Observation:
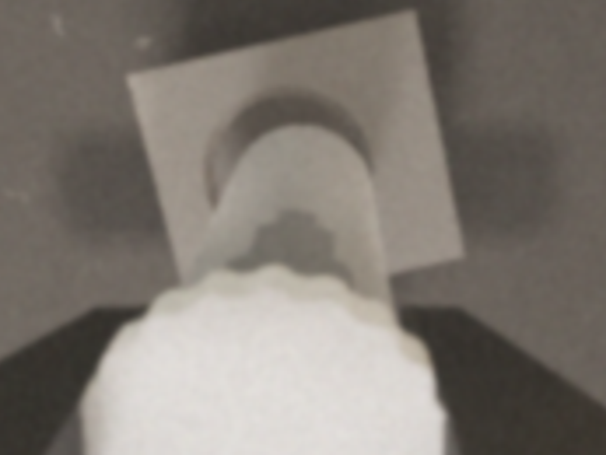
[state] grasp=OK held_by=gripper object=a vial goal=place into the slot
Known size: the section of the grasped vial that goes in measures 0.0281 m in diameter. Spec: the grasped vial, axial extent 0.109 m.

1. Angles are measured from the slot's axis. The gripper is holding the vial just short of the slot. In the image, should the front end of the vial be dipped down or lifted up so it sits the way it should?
down
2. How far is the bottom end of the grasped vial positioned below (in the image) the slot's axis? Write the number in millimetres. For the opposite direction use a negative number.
3.7
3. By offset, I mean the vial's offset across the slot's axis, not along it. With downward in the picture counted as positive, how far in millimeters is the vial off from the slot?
+3.7 mm
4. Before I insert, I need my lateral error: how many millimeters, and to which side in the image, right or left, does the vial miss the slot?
2.5 mm, right
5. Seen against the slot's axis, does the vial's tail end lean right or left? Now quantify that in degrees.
4° left
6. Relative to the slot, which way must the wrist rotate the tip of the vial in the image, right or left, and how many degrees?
Left, 4 degrees
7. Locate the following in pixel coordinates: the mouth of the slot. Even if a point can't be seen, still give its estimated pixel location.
(288,172)
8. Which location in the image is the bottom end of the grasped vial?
(301,193)
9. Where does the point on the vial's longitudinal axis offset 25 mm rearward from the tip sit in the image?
(297,226)
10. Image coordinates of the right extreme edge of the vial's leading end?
(364,194)
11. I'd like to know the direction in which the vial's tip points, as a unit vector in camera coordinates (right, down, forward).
[0.00, -0.28, 0.96]
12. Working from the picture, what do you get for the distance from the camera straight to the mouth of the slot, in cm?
19.8 cm
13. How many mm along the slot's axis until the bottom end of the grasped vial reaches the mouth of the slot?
Unclear from nearly end-on: about 0 to 20 mm. A side view would help.
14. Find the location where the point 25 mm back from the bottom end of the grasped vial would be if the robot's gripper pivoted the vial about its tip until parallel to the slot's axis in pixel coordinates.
(308,212)
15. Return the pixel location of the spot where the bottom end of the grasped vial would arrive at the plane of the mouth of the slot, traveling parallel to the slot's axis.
(300,189)
